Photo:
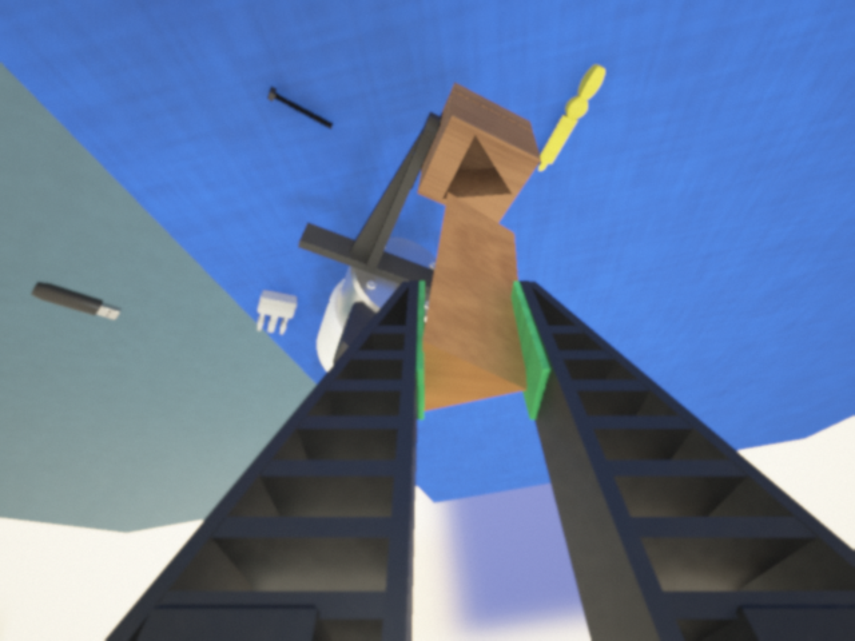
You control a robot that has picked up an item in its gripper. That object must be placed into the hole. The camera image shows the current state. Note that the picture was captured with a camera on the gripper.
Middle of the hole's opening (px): (476, 177)
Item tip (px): (468, 230)
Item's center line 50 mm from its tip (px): (460, 344)
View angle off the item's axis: 31.6°
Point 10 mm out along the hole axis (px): (476, 191)
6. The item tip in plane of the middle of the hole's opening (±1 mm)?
No
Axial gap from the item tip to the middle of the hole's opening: 26.6 mm
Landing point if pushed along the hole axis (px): (468, 188)
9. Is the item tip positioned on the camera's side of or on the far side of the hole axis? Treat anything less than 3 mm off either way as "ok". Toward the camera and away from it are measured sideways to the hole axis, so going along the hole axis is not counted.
Far side
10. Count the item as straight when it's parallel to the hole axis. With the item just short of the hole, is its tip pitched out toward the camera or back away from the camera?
Back away from the camera
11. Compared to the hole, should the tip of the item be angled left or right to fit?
Left.
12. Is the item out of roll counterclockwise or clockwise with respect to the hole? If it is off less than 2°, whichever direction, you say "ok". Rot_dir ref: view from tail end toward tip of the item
Counterclockwise
